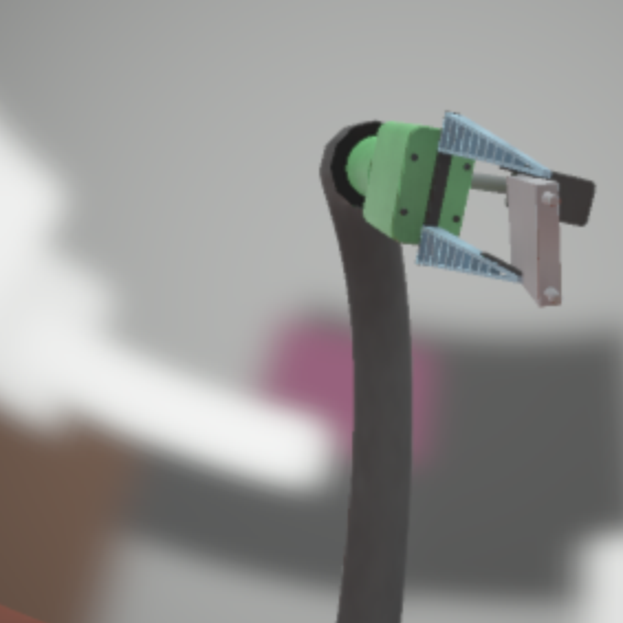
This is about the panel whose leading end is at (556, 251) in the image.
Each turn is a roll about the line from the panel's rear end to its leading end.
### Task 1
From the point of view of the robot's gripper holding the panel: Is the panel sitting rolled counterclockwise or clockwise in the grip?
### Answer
clockwise
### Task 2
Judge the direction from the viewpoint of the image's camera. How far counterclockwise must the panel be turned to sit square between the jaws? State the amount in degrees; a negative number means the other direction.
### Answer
-16
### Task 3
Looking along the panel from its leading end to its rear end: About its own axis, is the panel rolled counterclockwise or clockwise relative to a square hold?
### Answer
counterclockwise
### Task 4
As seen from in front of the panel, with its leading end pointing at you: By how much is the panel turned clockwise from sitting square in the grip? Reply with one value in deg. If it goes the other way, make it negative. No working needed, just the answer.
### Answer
-16
